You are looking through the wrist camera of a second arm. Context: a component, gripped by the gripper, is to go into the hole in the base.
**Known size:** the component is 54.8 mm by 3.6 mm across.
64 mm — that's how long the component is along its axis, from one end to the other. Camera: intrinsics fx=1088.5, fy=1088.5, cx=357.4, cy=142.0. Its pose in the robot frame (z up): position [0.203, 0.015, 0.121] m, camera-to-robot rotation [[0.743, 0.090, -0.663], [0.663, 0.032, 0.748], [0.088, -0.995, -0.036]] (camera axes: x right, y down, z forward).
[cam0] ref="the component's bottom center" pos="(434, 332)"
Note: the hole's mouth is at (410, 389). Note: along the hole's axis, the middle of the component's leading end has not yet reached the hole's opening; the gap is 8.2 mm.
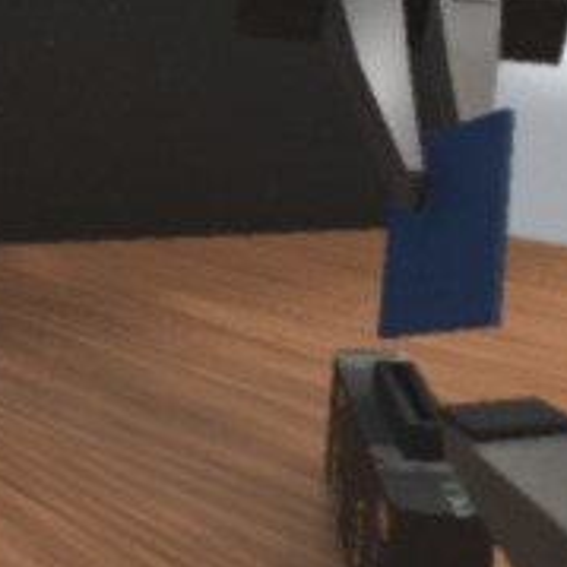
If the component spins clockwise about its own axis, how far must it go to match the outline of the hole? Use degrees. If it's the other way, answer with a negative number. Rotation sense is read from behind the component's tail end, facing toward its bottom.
26
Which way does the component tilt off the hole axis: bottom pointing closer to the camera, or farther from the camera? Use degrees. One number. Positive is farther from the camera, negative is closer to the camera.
-21
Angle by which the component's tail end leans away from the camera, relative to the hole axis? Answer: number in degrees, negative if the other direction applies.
21
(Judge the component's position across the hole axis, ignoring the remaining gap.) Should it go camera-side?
Yes.
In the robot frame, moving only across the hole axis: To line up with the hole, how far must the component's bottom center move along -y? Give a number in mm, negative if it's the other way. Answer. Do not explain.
31.9
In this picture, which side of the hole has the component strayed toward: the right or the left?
It has strayed toward the right.
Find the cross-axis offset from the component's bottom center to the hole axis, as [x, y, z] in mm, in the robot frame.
[17.6, -31.9, 0.0]
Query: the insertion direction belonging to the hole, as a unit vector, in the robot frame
[0.00, 0.00, -1.00]
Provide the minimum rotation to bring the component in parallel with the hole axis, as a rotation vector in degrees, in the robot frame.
[16, 13, 0]
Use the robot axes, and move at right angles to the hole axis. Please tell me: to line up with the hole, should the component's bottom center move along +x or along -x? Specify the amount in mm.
17.6 mm +x
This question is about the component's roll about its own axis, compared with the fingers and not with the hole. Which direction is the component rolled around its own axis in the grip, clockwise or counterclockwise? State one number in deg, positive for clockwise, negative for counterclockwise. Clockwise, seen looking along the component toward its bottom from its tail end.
-27
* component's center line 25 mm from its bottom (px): (441, 250)
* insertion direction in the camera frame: [-0.09, 1.00, 0.04]
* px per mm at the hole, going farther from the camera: 1.0
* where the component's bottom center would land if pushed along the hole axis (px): (432, 360)
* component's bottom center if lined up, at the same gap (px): (413, 358)
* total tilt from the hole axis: 21°
